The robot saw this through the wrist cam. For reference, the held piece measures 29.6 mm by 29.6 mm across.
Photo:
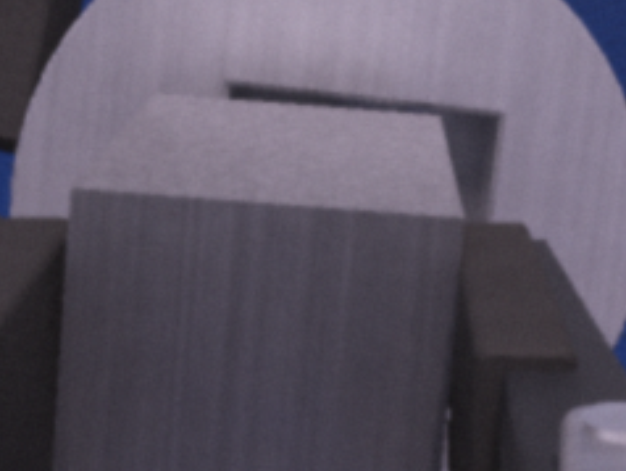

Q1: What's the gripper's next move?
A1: Roll the held piece 2.1 degrees clockwise, as seen from its rear end. Shift the held piece 6.3 mm to the right and 1.2 mm toward the bottom of the picture. Then slide it straight in.

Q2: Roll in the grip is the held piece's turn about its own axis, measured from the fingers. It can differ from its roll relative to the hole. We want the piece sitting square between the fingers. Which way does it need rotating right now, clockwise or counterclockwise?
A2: It needs rotating counterclockwise, by 3.9°.

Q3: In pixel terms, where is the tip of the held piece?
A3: x=287, y=244

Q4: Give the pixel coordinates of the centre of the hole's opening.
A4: x=349, y=234

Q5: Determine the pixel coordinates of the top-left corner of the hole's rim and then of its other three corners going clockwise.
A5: x=229, y=85, x=500, y=117, x=466, y=380, x=200, y=350

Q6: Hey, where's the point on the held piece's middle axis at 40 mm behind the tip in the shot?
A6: x=260, y=365

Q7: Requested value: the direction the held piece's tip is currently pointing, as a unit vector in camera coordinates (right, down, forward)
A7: [-0.02, -0.09, 1.00]

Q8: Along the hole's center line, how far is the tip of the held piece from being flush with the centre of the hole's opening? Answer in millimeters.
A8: Can't tell exactly from nearly end-on: about 0 to 13 mm. A look from the side would settle it.

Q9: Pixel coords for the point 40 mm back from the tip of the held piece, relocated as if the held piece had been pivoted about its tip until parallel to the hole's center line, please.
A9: x=259, y=367

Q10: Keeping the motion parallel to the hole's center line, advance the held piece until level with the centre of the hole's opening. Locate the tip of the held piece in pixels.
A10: x=291, y=223

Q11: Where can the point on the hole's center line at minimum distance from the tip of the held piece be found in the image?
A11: x=347, y=255
